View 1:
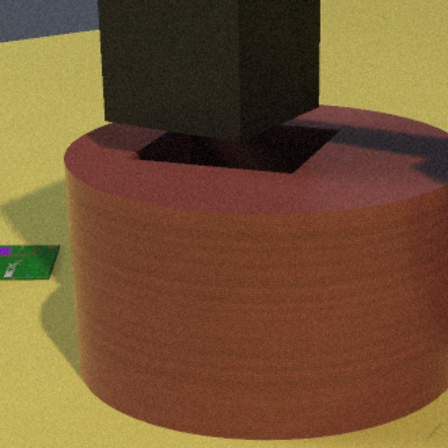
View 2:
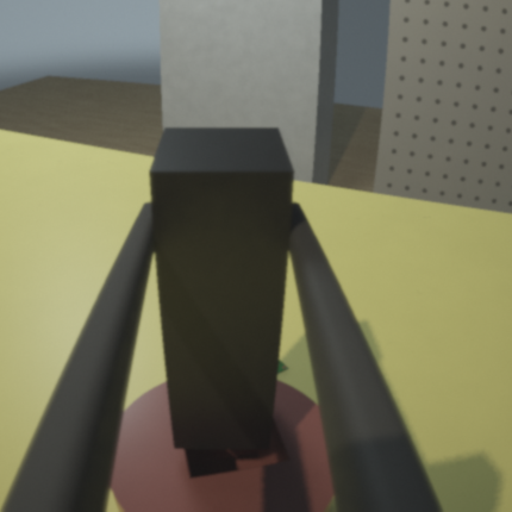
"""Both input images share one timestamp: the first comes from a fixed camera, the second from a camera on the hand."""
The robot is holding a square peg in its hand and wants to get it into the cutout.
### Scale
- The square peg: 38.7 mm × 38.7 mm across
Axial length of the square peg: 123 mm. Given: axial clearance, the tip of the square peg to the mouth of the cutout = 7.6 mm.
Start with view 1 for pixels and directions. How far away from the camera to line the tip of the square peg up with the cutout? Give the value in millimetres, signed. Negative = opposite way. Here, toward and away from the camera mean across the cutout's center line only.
+1
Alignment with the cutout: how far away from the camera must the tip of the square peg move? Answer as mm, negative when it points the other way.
+1
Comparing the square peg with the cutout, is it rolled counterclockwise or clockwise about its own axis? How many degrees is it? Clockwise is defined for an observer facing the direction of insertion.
clockwise, 12°
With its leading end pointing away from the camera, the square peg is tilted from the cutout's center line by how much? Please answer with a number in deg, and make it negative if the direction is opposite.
0
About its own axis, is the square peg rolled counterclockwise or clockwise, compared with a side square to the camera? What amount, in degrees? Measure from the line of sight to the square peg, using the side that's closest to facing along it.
clockwise, 32°
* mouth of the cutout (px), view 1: (237, 143)
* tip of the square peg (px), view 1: (213, 114)
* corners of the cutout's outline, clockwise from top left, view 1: (130, 158), (190, 118), (338, 130), (290, 172)
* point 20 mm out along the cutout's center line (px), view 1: (236, 62)
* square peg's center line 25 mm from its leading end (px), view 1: (211, 9)
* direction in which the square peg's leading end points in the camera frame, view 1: [0.00, 0.87, 0.49]
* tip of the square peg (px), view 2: (221, 414)
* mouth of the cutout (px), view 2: (229, 432)
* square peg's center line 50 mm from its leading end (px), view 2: (221, 332)
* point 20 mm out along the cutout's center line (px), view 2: (230, 404)
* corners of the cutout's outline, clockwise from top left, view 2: (176, 405), (262, 392), (288, 459), (190, 477)
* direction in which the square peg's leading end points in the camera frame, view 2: [0.00, 0.94, 0.33]
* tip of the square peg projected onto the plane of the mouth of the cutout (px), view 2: (221, 424)
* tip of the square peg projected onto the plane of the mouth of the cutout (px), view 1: (214, 144)
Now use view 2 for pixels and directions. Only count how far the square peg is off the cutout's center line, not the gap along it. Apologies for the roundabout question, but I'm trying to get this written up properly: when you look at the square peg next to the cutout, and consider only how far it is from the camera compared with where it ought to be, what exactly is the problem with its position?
It's too far from the camera
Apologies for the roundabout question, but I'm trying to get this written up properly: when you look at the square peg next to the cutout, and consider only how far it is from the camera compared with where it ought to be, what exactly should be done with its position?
Move it closer to the camera
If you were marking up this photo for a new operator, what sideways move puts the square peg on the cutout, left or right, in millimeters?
Right, 4 mm
